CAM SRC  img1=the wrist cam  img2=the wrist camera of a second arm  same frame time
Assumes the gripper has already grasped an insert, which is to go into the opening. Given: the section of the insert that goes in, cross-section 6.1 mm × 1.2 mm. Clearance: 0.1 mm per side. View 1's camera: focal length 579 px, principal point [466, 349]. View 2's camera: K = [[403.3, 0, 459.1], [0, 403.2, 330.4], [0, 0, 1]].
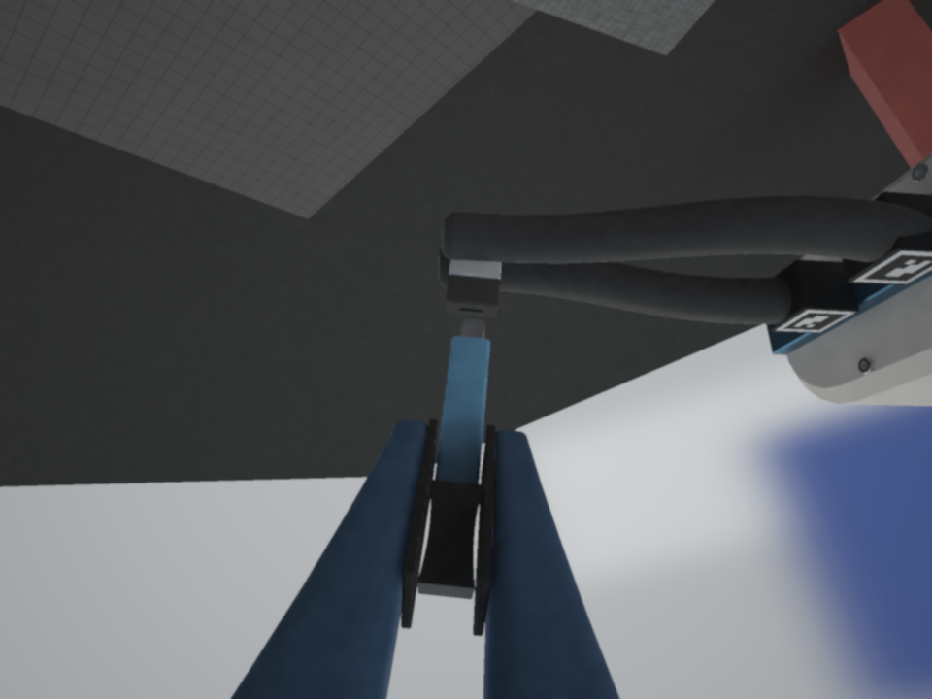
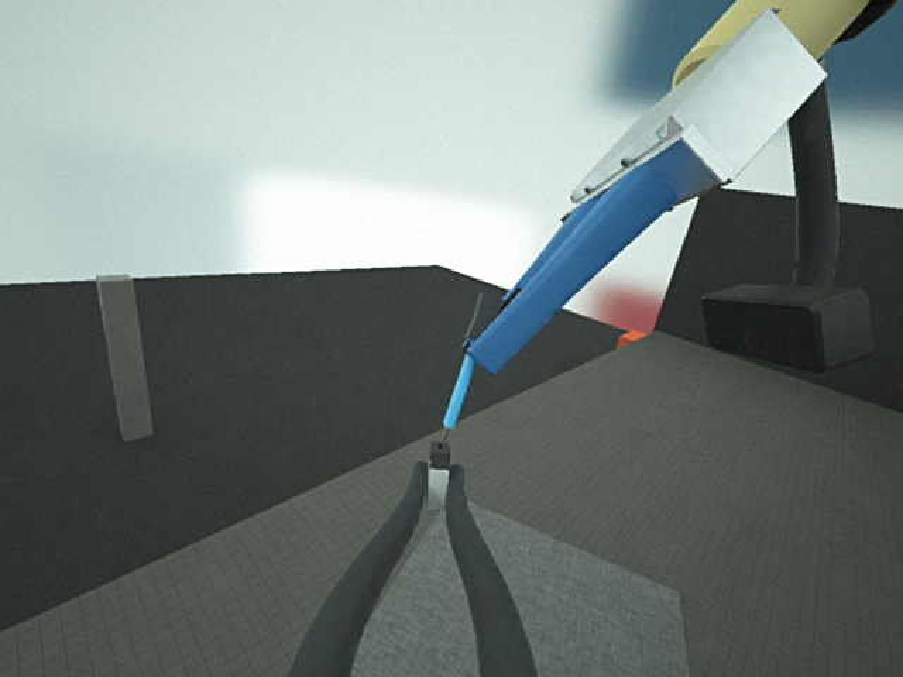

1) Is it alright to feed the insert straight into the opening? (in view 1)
Not yet. Tilt the insert's tail end 13.0° away from the viewer, pivoting on its leading end. Move the insert 1 mm to the left and 1 mm away from the viewer. Then guide it straight in.
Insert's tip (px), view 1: [473, 320]
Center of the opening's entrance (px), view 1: [471, 310]
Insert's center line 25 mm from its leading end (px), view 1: [463, 411]
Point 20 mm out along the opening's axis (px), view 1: [463, 387]
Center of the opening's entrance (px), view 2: [440, 446]
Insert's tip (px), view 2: [443, 439]
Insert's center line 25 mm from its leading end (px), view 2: [462, 382]
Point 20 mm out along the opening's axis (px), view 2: [445, 398]
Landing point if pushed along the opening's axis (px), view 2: [442, 447]
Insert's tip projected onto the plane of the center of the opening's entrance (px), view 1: [474, 308]
